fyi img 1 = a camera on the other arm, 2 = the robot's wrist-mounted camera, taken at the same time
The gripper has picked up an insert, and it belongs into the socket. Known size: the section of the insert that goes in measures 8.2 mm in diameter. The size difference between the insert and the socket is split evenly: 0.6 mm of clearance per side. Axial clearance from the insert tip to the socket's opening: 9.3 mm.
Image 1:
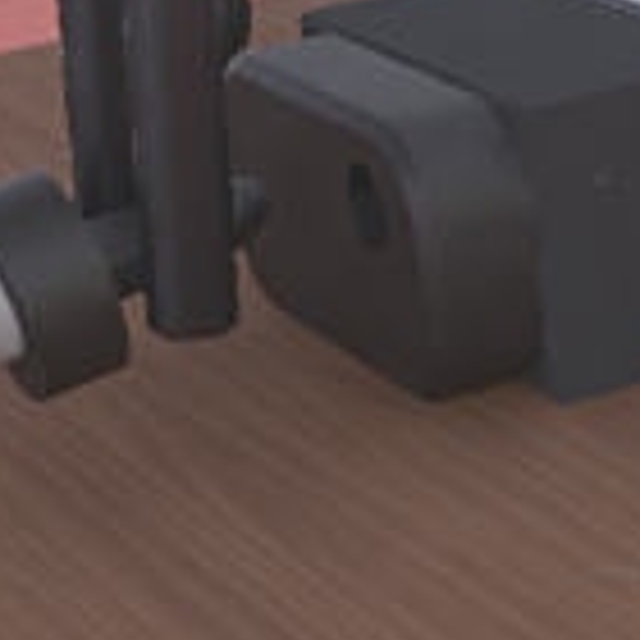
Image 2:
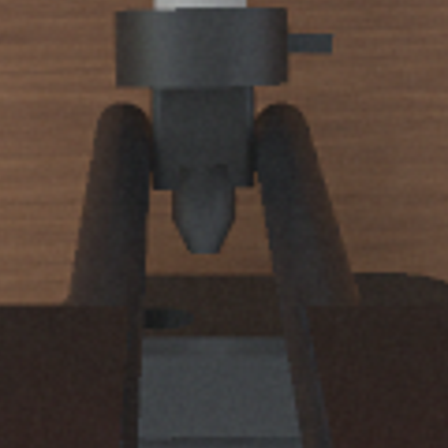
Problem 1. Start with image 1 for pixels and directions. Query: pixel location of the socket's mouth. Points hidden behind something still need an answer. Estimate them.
[366, 206]

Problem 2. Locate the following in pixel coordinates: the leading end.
[262, 197]

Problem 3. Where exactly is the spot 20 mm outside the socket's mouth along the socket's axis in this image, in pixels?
[191, 250]

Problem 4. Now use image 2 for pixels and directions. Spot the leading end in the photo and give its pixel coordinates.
[204, 252]

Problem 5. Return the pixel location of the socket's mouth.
[158, 318]

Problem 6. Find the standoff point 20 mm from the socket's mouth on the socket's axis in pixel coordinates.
[158, 167]

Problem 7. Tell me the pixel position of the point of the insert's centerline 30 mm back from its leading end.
[201, 15]

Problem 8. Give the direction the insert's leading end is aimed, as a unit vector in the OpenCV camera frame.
[0.01, 1.00, -0.04]

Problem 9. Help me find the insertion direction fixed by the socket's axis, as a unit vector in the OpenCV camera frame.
[0.01, 1.00, 0.09]

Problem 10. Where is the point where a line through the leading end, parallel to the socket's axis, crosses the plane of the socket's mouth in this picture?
[204, 322]

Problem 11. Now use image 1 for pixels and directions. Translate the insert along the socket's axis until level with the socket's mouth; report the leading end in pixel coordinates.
[341, 178]

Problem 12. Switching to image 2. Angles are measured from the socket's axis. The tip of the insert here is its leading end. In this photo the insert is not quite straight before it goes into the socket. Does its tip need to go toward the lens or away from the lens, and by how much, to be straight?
Away from the lens, 7.5°

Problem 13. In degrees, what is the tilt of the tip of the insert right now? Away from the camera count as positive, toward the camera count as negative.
-7.5°

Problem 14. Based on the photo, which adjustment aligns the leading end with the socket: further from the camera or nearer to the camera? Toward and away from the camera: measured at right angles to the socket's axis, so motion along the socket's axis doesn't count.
Further

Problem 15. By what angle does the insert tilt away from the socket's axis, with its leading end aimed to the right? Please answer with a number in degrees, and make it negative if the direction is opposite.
0.6

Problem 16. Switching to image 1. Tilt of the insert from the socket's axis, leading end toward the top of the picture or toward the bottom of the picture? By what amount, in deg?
Up, 7.3°

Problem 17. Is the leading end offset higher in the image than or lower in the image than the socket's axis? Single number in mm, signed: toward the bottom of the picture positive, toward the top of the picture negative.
-3.5

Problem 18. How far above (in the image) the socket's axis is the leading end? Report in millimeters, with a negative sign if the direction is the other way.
3.5
